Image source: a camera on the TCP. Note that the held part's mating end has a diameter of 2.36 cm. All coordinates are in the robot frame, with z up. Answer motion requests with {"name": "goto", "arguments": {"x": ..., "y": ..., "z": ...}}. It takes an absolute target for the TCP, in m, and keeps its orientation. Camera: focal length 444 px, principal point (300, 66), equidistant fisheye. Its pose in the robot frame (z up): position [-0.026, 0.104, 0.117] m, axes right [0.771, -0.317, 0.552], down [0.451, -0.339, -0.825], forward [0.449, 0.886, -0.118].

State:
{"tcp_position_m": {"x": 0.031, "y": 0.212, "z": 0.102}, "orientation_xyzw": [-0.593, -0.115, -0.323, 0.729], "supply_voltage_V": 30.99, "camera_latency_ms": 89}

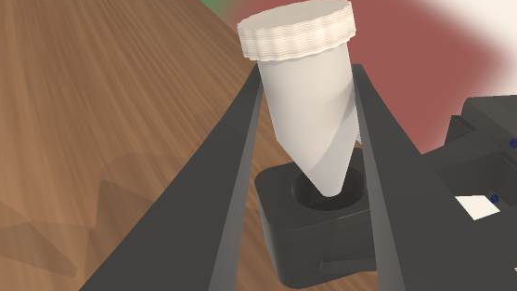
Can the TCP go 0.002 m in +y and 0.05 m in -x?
{"name": "goto", "arguments": {"x": -0.019, "y": 0.214, "z": 0.102}}

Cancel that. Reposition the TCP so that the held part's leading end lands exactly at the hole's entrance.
{"name": "goto", "arguments": {"x": 0.039, "y": 0.224, "z": 0.098}}

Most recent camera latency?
89 ms
